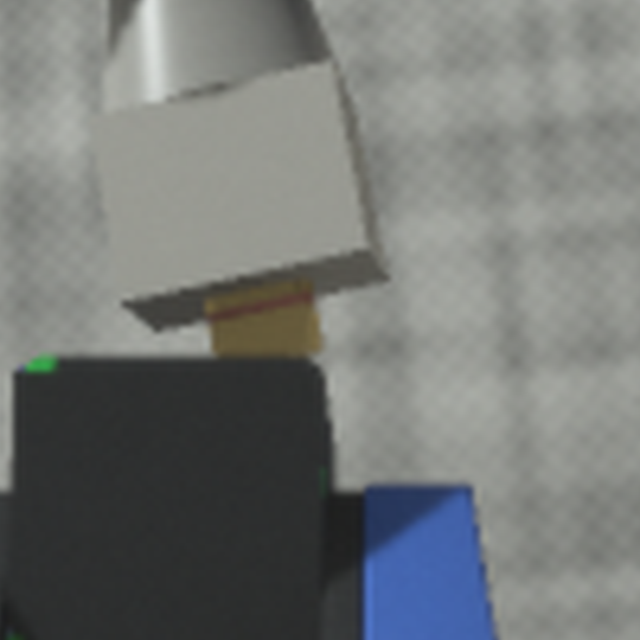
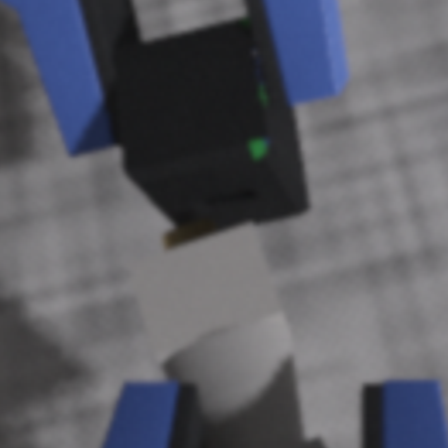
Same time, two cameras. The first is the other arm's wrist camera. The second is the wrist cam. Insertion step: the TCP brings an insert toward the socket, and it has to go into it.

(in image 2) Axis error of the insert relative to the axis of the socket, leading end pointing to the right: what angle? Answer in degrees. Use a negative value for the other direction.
-9
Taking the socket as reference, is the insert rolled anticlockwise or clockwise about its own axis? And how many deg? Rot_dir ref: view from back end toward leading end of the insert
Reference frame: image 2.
Can't tell exactly from this view: probably between 32° clockwise and 3° clockwise. I'd look again from closer, or from another side.
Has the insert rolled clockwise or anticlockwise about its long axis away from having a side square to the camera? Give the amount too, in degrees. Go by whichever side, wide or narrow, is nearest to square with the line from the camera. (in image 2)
Unclear from this view: somewhere between 12° clockwise and 17° anticlockwise. I'd look again from closer, or from another side.
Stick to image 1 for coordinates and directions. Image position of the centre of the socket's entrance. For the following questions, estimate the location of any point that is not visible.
(185, 399)
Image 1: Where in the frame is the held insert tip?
(270, 361)
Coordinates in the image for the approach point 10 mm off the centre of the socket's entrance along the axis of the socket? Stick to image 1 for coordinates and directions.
(188, 261)
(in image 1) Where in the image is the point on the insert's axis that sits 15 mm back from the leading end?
(233, 157)
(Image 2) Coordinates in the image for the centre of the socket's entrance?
(224, 200)
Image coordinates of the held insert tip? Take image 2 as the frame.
(187, 228)
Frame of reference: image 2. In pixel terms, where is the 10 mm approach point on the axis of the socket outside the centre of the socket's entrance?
(233, 267)
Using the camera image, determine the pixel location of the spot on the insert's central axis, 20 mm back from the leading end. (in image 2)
(228, 357)
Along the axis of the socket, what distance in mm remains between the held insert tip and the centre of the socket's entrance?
2.8 mm
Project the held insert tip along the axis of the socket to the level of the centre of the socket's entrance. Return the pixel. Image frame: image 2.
(185, 209)
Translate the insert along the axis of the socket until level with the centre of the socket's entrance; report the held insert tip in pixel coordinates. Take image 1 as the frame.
(270, 400)
